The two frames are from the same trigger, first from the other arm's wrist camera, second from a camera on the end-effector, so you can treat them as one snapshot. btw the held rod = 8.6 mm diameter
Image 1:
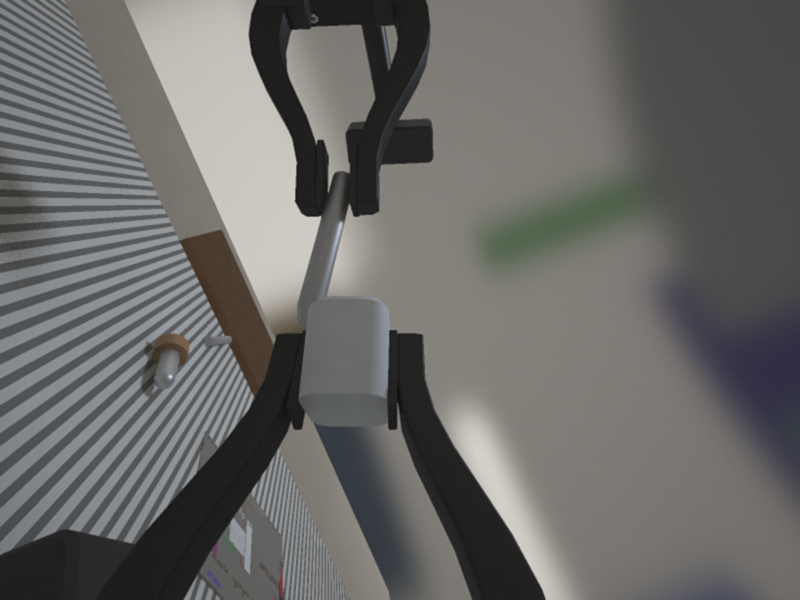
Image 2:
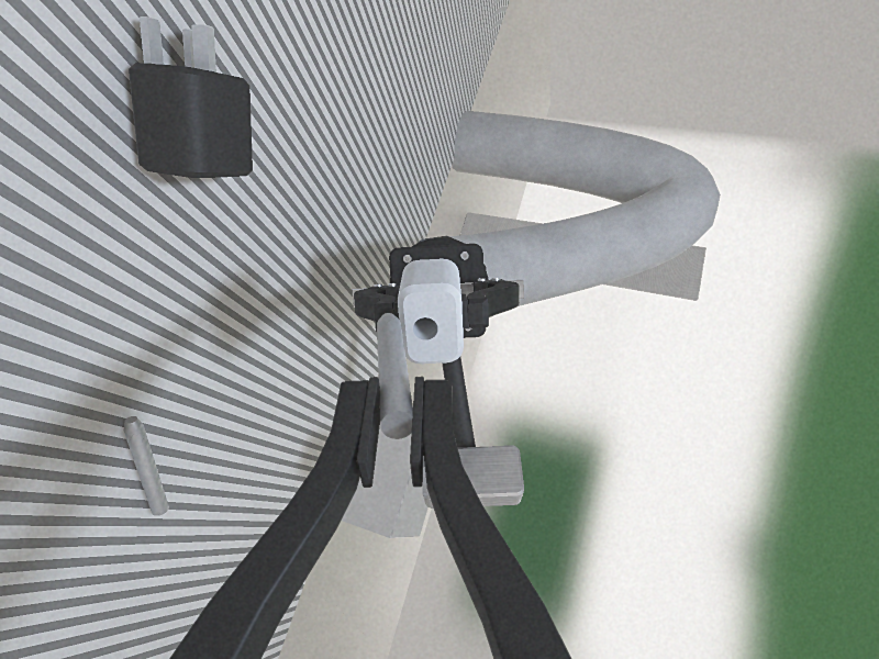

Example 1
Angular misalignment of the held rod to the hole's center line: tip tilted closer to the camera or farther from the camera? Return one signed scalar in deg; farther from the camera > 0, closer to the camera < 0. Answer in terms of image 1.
1

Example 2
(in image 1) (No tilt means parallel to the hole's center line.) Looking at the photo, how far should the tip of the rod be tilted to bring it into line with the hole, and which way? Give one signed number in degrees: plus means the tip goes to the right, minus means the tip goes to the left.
7°

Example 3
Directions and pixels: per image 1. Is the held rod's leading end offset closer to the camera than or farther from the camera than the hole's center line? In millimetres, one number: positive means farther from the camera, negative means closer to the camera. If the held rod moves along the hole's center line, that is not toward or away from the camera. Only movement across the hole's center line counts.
6.9

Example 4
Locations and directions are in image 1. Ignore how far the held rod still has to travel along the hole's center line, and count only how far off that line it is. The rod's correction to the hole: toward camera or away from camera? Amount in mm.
Toward camera, 6.9 mm.

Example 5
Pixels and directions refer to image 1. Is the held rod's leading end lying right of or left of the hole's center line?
left
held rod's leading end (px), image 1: (306, 323)
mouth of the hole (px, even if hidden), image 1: (345, 318)
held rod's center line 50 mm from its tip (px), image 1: (337, 204)
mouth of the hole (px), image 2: (425, 328)
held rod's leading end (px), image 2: (388, 319)
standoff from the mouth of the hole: 0.6 mm
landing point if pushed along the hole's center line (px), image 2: (388, 319)
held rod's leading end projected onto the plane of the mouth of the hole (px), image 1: (305, 325)

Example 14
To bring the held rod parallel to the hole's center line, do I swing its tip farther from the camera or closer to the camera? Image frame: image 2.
closer

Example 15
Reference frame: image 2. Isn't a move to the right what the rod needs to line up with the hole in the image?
Yes

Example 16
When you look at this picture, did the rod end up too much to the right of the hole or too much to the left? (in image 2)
left
